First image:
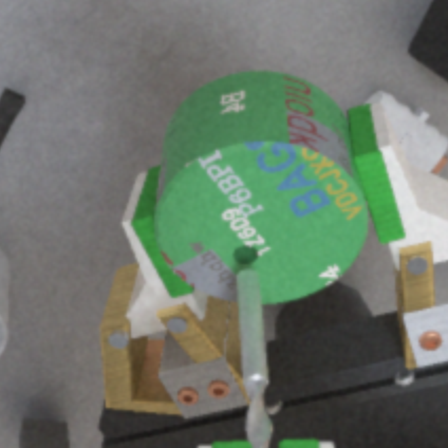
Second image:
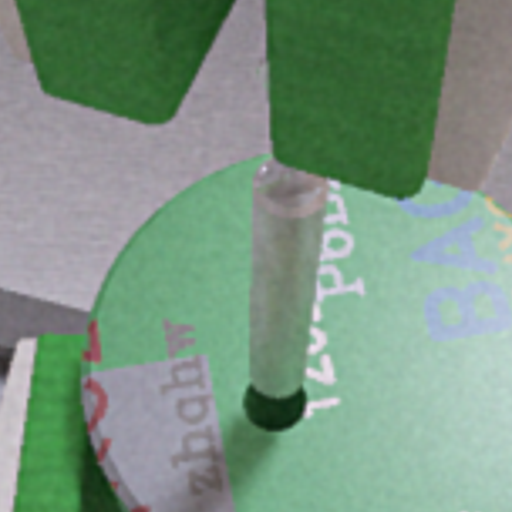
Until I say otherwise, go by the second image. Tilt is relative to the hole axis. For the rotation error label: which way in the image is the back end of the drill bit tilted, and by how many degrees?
Right, 2°
